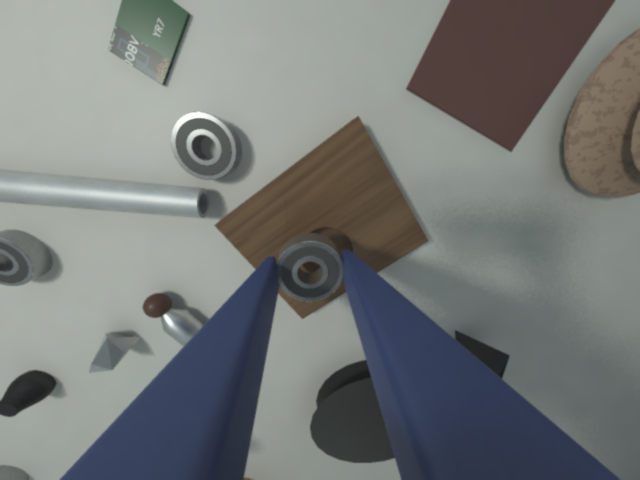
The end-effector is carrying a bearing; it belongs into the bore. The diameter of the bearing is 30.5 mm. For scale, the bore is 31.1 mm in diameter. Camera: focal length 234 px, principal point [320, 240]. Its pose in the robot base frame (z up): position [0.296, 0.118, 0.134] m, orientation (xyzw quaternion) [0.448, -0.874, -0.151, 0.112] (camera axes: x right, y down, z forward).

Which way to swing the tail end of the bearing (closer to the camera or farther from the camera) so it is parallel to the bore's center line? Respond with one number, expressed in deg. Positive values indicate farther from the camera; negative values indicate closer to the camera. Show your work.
If it were straight, the bearing would be seen about 27° from end-on
It's seen about 27° from end-on
Its tail end leans 27 - 27 = 0°
Final answer: 0
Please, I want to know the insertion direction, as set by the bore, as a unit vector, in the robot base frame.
[0.00, 0.00, -1.00]
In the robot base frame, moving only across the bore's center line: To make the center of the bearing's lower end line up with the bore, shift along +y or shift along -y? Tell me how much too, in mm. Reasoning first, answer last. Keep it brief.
Move right ≈ 9.2 mm, along [-0.48, -0.88, 0.00]
Move farther from the camera ≈ 5.0 mm, along [-0.88, 0.48, 0.00]
y: 9.2 × -0.88 + 5.0 × 0.48 = -5.7 mm
Final answer: 5.7 mm -y
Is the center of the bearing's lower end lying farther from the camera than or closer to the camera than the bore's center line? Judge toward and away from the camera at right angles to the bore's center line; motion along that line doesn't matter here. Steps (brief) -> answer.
Leading end at [309, 262], bore at [326, 252]
Gap along the axis ≈ 19.0 mm
Pushed straight in, it lands at [309, 246]
Its miss has a component of 8.1 px closer to the camera
Scale that way ≈ 1.61 px/mm
Offset = 8.1 / 1.61 = 5.0 mm
Final answer: Closer
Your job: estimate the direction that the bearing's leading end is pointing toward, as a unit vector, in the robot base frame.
[0.00, 0.00, -1.00]
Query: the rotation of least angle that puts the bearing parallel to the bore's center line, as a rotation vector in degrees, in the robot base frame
[0, 0, 0]
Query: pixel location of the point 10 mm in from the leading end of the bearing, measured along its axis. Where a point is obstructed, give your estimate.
[310, 272]
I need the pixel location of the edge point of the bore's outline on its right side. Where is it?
[352, 249]
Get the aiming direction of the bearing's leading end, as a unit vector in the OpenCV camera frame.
[-0.06, -0.36, 0.93]
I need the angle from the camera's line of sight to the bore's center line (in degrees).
25
